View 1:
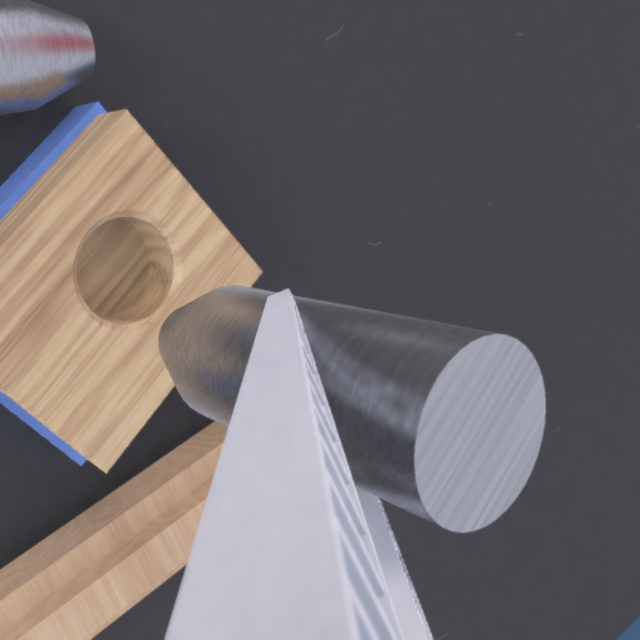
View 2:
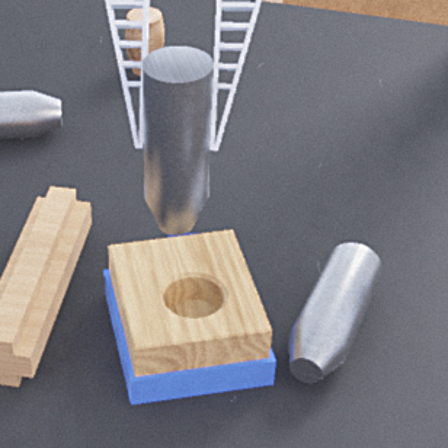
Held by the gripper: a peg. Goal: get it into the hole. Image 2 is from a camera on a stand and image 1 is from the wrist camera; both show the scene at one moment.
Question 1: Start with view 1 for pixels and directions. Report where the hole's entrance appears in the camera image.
(130, 271)
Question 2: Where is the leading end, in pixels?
(187, 338)
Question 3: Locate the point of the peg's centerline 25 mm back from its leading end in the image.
(243, 356)
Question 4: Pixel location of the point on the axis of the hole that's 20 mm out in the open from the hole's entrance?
(162, 278)
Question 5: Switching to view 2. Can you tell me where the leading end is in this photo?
(175, 224)
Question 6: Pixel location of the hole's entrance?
(193, 294)
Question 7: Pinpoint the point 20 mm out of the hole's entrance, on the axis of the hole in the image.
(194, 265)
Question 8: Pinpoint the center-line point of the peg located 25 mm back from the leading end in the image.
(176, 184)
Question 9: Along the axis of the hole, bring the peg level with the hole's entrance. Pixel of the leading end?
(175, 281)
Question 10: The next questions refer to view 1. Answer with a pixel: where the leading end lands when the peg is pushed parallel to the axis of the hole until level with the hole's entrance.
(121, 317)
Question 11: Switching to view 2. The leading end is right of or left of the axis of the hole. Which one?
Left
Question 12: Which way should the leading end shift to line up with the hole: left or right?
Right
